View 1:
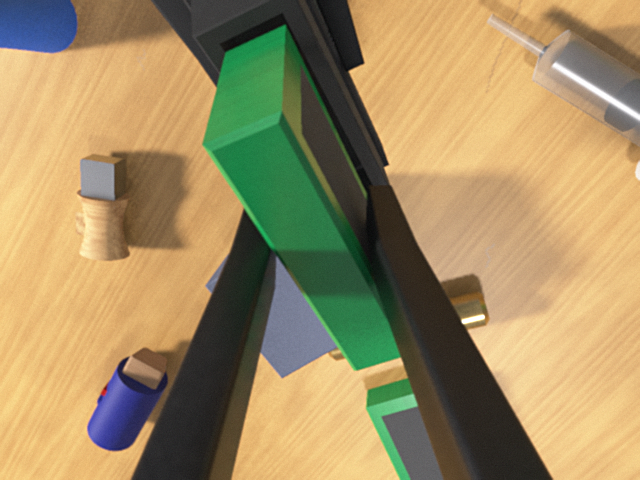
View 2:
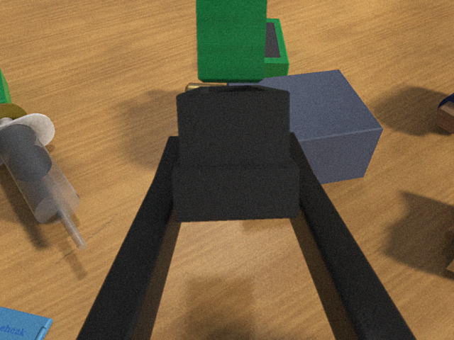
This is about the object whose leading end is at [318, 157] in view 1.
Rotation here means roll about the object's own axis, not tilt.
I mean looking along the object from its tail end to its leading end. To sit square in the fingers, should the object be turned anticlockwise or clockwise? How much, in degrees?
23 deg clockwise
